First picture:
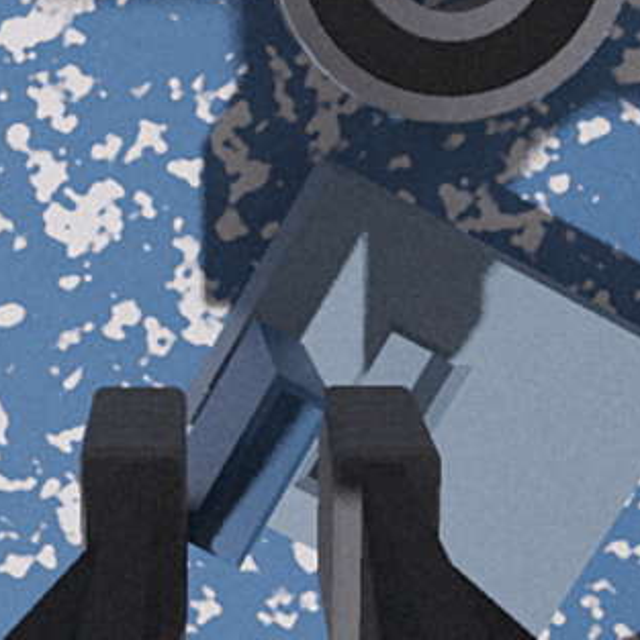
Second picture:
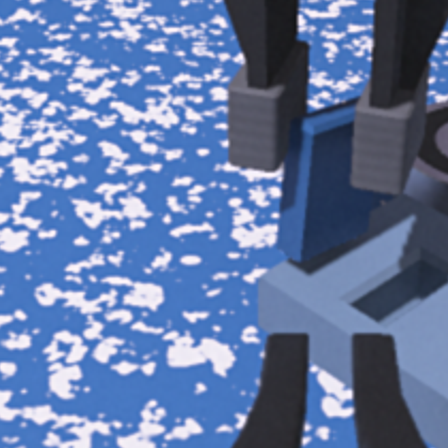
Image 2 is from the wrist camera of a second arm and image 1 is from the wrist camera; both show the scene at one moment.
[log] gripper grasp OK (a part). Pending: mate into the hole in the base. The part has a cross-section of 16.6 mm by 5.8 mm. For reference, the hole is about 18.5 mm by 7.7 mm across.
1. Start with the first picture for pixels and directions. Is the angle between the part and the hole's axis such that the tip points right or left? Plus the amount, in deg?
left, 3 degrees

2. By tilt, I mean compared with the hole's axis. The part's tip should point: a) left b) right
b

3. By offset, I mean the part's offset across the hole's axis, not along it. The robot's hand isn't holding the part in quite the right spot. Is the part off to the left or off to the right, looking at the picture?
It's off to the left.

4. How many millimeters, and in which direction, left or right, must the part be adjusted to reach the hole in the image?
13.8 mm, right

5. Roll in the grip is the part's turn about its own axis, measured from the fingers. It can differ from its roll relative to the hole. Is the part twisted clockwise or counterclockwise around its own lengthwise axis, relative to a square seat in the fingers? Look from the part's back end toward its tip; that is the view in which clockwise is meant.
clockwise

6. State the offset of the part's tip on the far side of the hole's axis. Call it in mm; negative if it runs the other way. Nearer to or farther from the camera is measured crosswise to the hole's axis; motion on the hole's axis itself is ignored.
-7.6

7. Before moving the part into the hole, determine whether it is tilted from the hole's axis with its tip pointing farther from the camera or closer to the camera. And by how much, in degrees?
farther, 5 degrees
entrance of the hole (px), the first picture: [382, 425]
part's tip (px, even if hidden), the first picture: [239, 397]
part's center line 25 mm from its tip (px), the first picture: [258, 474]
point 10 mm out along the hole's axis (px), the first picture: [397, 463]
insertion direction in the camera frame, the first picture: [0.01, -0.16, 0.99]
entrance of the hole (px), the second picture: [403, 285]
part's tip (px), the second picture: [322, 243]
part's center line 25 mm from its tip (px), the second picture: [337, 111]
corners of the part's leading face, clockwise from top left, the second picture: [282, 252], [343, 225], [360, 235], [299, 263]
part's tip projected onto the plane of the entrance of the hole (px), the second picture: [321, 254]
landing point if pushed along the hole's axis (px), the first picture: [238, 390]
